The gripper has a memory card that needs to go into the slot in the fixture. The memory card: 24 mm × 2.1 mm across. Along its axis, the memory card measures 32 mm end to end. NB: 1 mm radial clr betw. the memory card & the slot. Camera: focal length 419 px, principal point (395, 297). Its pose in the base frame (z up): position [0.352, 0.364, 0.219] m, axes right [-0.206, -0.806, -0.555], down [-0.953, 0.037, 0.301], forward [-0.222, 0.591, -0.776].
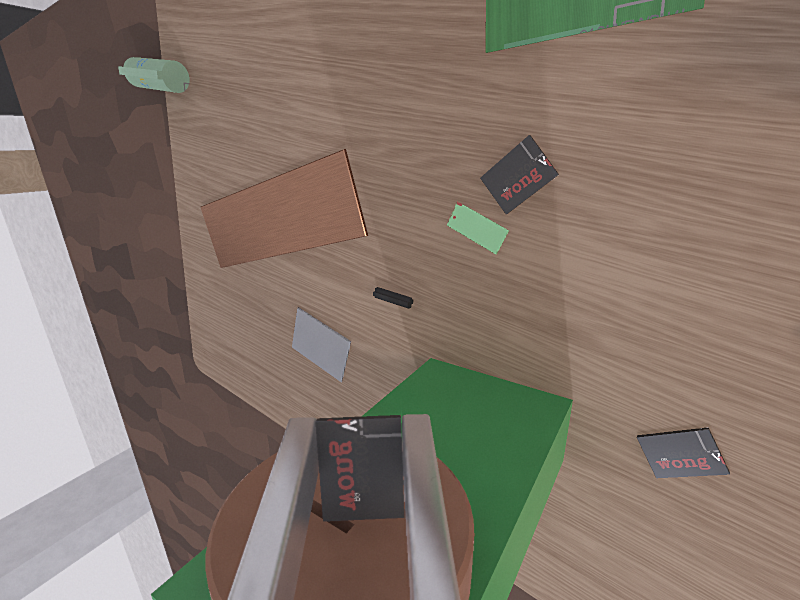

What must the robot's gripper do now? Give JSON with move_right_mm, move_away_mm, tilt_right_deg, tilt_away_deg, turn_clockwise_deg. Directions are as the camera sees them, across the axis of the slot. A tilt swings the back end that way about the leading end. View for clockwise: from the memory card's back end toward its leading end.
{"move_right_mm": -13.3, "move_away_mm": 15.5, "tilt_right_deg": -1, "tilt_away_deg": -10, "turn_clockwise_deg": 35}

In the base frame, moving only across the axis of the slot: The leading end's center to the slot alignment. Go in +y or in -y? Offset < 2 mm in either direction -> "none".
+y

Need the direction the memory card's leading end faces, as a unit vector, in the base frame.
[-0.98, 0.12, 0.13]

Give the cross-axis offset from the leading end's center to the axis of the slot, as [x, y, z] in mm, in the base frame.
[4.7, 19.8, -1.8]
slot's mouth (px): (320, 510)
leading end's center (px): (364, 517)
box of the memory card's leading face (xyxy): [323, 513, 404, 522]
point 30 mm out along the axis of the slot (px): (312, 437)
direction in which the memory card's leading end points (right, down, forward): [0.04, 0.98, 0.19]
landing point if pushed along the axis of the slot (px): (365, 544)
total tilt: 10°
